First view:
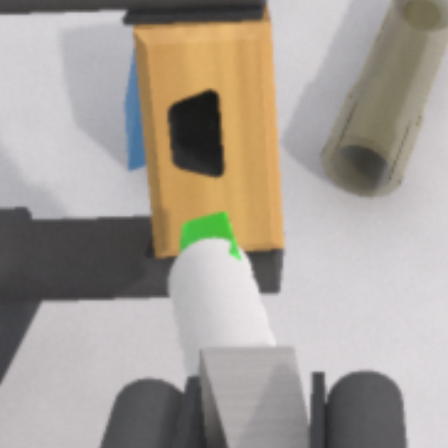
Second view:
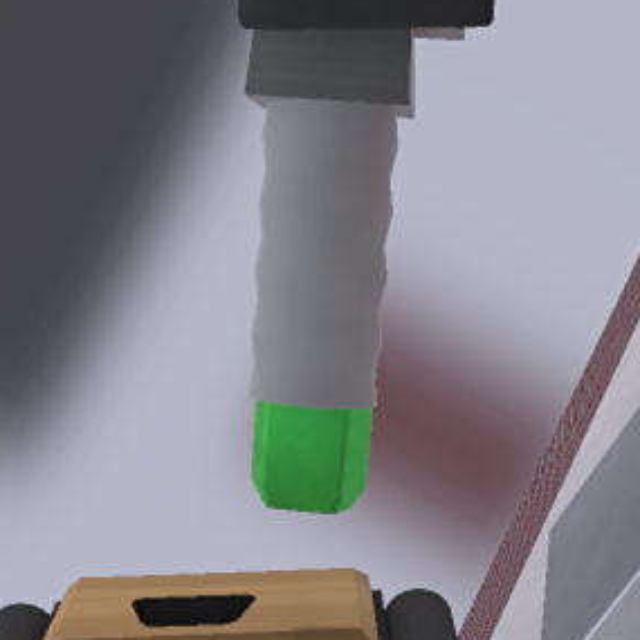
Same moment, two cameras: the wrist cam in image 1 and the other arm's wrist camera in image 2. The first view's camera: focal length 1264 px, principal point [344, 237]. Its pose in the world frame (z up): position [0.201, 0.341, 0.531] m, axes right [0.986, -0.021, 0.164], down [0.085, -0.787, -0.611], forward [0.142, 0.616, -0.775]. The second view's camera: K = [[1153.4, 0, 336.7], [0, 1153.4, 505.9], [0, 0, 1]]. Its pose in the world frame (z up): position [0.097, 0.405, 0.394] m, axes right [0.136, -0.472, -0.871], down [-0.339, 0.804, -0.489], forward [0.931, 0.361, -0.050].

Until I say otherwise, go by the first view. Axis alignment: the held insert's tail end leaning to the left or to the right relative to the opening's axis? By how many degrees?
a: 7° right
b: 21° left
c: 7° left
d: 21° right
a
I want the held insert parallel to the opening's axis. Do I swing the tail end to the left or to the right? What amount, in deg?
Left, 7°
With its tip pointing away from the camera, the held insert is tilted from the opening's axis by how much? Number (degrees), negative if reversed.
-5
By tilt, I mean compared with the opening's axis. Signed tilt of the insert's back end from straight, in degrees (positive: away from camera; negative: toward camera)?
+5°
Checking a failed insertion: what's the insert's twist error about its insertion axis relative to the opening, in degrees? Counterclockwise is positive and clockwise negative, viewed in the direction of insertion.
-8°
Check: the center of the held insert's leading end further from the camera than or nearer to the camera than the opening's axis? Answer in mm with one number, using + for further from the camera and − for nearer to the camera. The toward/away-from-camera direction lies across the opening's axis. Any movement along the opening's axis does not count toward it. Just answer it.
12.1
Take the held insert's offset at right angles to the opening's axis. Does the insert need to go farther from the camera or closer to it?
Closer to the camera, by 12.1 mm.
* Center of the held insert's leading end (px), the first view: [200, 243]
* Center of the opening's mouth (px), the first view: [195, 135]
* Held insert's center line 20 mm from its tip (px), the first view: [219, 318]
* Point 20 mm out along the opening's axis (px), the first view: [194, 182]
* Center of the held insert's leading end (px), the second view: [304, 506]
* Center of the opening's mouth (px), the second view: [191, 610]
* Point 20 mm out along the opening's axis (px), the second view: [177, 426]
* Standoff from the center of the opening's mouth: 11.3 mm
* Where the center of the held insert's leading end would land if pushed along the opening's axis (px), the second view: [307, 607]
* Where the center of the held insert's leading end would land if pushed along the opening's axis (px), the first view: [200, 214]
